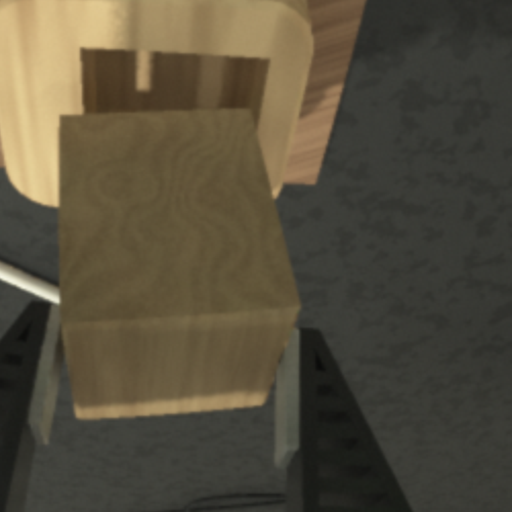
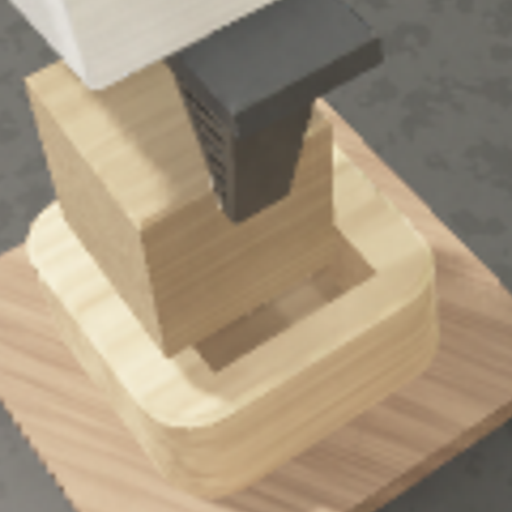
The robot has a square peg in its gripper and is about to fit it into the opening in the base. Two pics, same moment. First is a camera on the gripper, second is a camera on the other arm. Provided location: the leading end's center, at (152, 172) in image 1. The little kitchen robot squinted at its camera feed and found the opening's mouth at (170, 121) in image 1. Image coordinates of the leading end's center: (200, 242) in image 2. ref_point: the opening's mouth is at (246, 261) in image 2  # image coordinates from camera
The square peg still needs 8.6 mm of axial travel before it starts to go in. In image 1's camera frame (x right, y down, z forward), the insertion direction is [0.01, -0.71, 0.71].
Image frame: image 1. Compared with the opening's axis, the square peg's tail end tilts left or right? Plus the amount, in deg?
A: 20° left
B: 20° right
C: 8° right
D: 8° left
C
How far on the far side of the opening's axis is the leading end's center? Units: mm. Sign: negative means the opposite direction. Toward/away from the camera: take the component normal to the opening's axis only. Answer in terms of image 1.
7
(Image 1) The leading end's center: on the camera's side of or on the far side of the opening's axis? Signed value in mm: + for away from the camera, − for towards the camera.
7
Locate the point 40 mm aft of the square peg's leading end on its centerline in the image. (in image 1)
(172, 338)
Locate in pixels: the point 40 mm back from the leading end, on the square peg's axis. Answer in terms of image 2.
(181, 122)
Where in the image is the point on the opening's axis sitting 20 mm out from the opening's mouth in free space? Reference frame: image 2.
(232, 197)
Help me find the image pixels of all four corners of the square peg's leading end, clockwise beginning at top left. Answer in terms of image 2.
(71, 223), (228, 138), (328, 261), (168, 356)
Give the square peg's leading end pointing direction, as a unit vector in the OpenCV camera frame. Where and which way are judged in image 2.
[-0.10, 0.56, 0.82]
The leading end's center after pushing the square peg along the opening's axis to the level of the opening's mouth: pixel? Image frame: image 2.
(206, 268)
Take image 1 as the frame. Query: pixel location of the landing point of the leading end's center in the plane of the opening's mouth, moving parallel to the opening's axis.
(154, 143)
